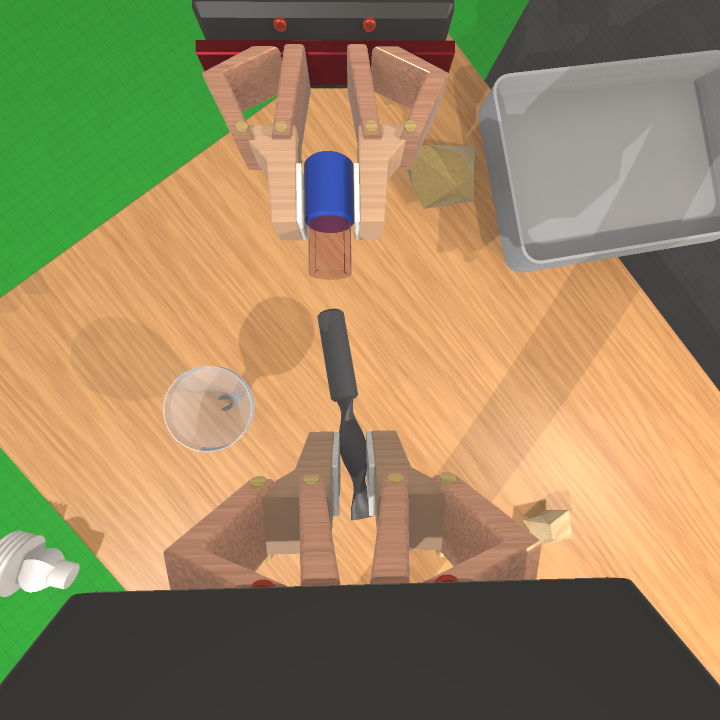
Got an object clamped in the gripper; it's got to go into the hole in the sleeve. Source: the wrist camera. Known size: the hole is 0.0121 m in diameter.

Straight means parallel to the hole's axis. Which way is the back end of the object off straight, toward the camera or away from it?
Toward the camera, by 7°.
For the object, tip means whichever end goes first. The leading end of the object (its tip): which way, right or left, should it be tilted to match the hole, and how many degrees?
Right, 9°
